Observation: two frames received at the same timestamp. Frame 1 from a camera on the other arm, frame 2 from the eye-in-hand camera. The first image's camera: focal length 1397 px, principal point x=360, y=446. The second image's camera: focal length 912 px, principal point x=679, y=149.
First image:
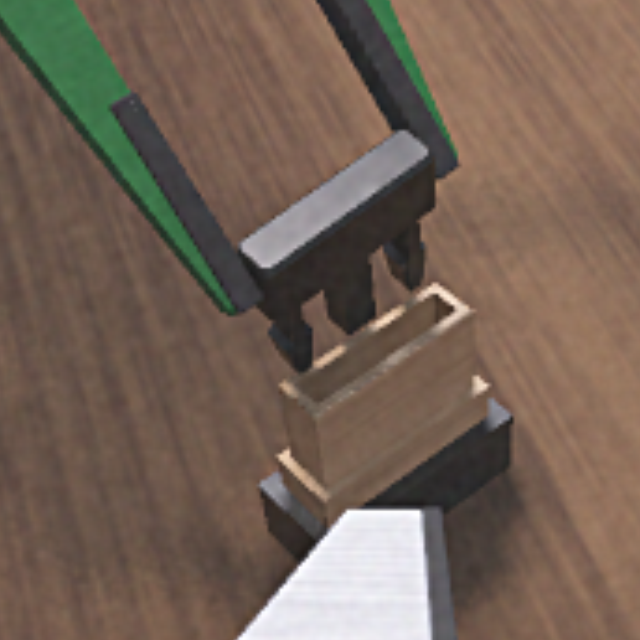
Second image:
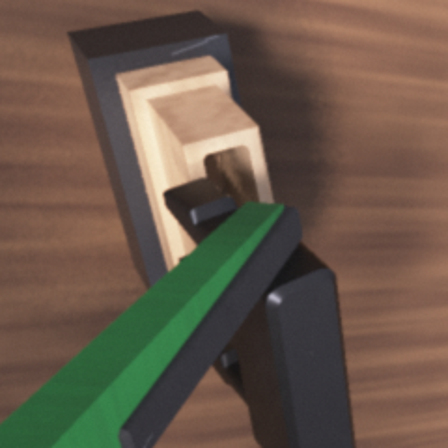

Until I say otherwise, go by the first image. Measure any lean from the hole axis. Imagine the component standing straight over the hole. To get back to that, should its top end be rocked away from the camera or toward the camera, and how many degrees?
Away from the camera, 9 degrees.
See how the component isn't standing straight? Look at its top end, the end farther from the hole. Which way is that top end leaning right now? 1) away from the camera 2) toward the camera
2
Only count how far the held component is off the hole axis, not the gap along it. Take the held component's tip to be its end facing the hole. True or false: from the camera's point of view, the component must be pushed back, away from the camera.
False
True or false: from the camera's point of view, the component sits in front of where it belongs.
False
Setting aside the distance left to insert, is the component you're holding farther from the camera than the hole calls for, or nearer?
Farther
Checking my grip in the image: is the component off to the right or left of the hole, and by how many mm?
Left, 4 mm
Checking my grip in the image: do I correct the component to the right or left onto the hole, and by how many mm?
Right, 4 mm
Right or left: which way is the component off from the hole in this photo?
It's off to the left.
